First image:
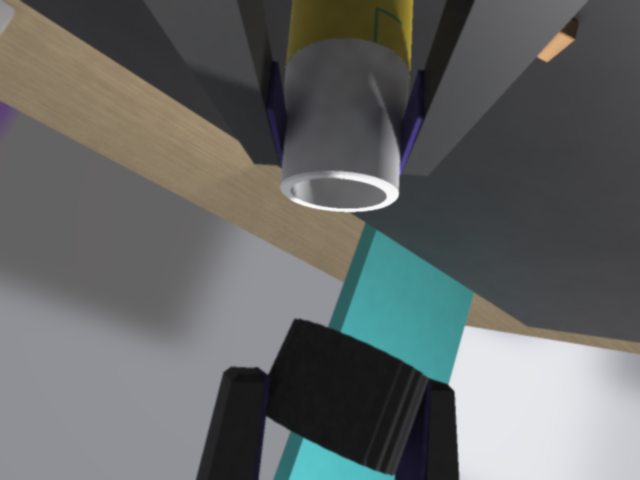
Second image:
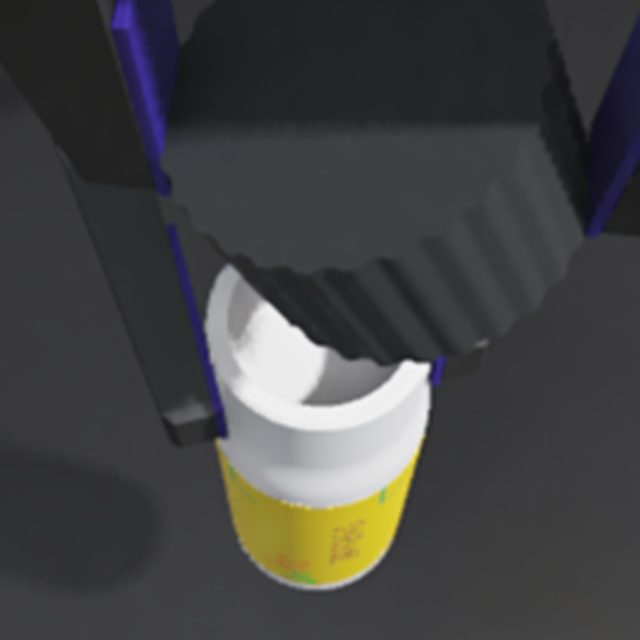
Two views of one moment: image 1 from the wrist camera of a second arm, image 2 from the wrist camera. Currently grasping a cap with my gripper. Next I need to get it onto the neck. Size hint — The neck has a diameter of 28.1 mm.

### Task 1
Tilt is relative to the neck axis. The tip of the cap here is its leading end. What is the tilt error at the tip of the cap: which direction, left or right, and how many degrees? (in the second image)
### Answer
Right, 20.6°

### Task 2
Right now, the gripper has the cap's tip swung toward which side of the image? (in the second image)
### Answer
Right

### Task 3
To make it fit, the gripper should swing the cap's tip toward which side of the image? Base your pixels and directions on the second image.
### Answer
Left

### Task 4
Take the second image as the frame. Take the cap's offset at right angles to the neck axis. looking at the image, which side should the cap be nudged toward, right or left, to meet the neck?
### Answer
left

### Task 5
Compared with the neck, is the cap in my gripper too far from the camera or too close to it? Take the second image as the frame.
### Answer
It's too close to the camera.

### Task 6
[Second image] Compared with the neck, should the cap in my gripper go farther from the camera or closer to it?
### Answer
It should go farther from the camera.
